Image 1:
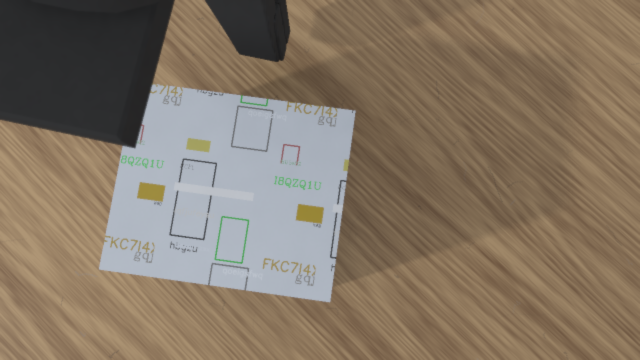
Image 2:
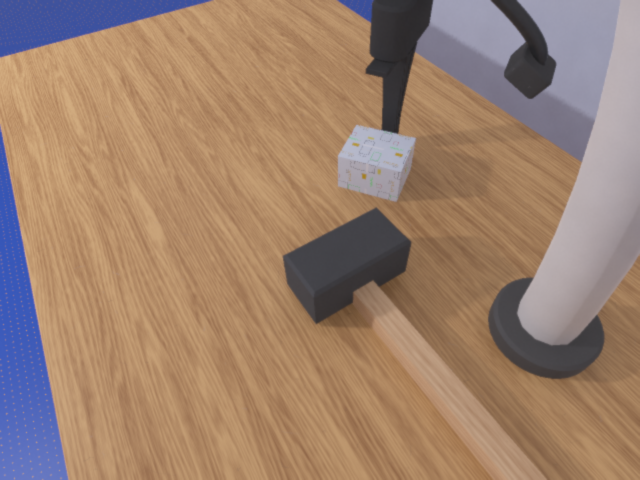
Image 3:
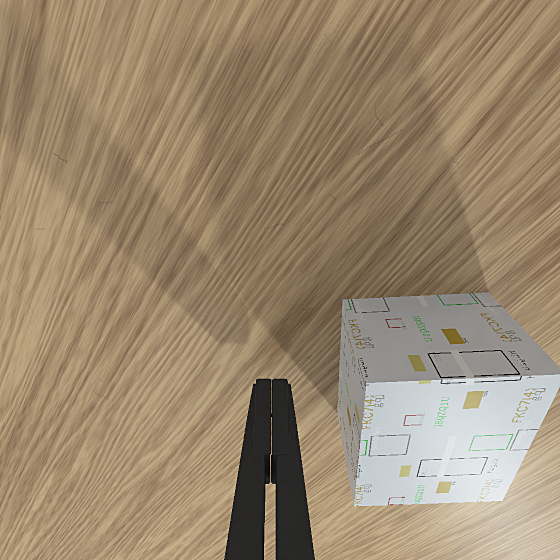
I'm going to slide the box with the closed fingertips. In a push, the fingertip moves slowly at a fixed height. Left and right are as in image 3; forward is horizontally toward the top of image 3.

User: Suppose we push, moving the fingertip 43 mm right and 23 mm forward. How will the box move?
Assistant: It slides, and turns clockwise by about 20° (seen from above).

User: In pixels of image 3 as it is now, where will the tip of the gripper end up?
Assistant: [375, 353]

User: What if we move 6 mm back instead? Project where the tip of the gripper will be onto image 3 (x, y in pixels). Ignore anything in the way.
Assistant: [271, 402]
